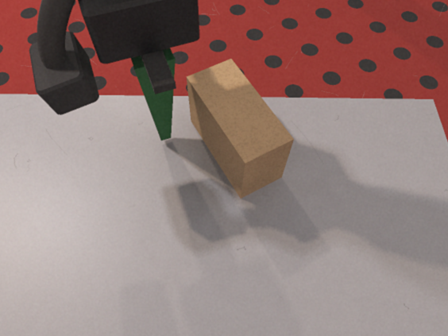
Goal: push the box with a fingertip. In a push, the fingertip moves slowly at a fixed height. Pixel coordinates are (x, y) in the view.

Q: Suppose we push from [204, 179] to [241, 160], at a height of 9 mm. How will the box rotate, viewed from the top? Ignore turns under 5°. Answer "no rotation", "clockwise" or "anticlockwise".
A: anticlockwise
